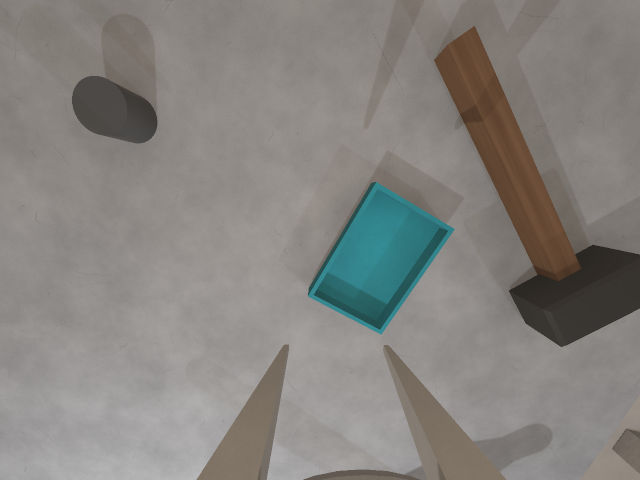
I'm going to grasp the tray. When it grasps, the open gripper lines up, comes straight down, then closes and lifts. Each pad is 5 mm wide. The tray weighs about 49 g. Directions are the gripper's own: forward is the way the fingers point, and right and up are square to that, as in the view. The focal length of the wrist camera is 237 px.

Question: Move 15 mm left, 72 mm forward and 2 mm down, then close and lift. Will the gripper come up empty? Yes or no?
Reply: Yes

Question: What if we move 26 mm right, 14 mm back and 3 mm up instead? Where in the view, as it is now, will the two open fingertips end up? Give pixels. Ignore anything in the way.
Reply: [332, 358] and [437, 359]

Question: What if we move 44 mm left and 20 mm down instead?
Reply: [219, 374] and [311, 374]

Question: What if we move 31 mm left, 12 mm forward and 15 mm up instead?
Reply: [243, 314] and [332, 314]

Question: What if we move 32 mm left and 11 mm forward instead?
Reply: [242, 335] and [329, 336]
